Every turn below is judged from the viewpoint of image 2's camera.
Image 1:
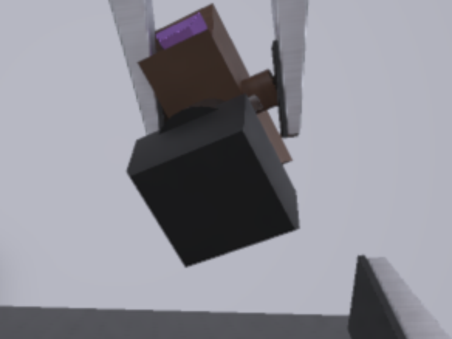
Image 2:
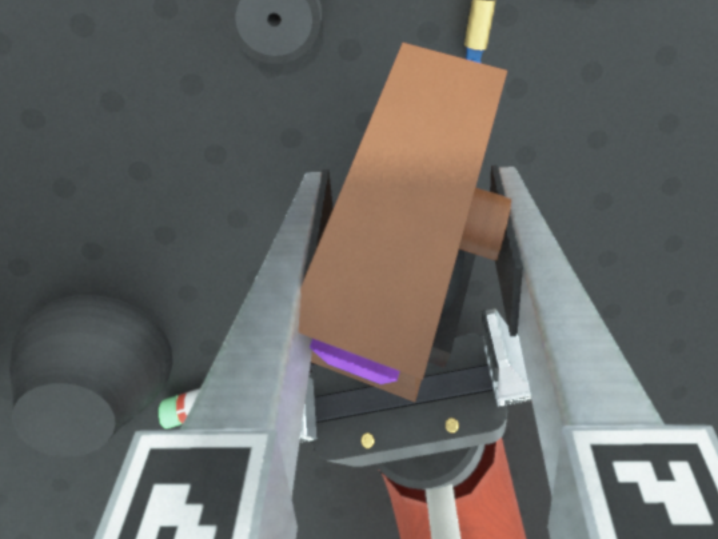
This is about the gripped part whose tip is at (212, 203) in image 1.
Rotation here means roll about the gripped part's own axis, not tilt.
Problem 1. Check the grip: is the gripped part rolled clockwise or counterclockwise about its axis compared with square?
clockwise
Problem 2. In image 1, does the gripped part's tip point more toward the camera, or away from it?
toward
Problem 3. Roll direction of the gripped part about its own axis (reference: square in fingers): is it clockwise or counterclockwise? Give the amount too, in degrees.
clockwise, 19.2°
